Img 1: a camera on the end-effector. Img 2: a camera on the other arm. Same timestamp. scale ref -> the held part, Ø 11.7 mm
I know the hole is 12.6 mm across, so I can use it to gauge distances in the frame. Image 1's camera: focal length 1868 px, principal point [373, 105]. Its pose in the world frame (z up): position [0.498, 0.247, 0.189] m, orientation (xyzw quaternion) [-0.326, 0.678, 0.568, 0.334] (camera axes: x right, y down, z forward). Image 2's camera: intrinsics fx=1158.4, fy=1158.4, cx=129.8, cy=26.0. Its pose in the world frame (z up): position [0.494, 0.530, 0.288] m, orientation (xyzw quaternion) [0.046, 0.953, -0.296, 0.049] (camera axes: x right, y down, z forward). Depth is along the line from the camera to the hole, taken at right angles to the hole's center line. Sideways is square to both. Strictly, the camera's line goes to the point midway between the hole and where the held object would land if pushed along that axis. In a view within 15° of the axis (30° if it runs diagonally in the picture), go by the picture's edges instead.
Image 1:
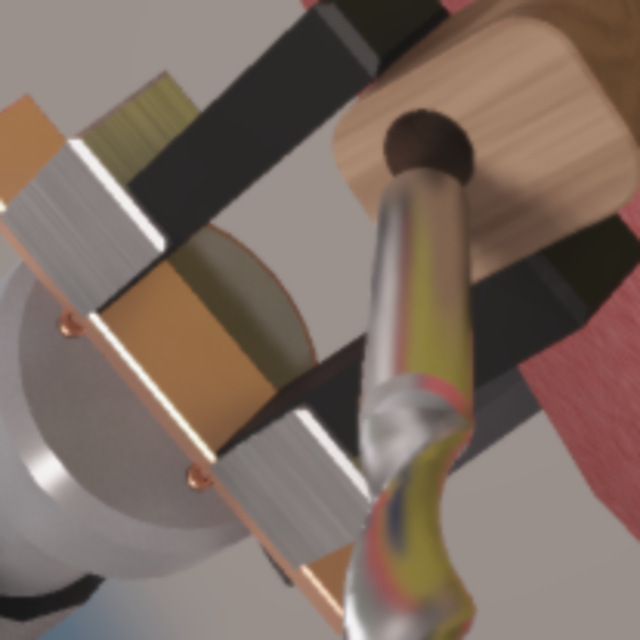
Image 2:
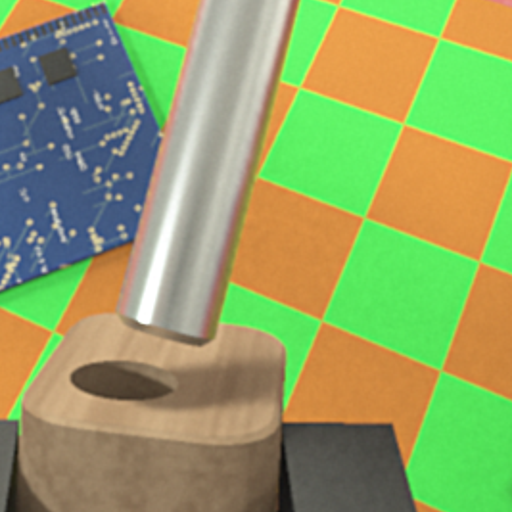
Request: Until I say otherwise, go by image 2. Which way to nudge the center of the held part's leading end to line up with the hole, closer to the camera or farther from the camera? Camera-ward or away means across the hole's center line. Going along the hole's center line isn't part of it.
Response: Farther

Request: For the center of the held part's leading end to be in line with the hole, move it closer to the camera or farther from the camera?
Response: Farther

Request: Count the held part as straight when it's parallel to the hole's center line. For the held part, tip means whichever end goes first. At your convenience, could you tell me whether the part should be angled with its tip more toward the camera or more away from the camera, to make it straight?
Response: Away

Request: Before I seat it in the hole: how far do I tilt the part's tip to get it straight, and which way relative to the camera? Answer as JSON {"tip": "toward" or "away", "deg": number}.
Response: {"tip": "away", "deg": 14}

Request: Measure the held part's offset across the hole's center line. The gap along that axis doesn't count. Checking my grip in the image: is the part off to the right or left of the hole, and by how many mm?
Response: Right, 4 mm

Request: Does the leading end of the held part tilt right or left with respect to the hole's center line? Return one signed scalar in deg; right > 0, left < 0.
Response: -12

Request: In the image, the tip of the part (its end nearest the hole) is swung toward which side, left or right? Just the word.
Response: left

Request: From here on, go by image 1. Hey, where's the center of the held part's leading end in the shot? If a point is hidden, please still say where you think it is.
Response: [424, 206]

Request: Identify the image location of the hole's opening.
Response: [428, 154]

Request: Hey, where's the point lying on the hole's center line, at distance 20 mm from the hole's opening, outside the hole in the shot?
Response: [375, 219]

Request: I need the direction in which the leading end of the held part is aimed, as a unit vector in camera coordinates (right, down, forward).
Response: [0.04, -0.37, 0.93]

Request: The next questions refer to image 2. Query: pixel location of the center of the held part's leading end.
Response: [162, 334]

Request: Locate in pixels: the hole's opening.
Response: [123, 379]

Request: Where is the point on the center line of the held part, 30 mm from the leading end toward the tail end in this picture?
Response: [228, 82]

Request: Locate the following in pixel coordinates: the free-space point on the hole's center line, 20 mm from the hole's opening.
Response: [133, 209]

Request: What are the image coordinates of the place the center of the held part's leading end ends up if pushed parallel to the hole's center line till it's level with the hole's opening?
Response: [159, 388]

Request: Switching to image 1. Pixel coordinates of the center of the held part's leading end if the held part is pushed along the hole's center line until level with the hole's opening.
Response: [439, 186]
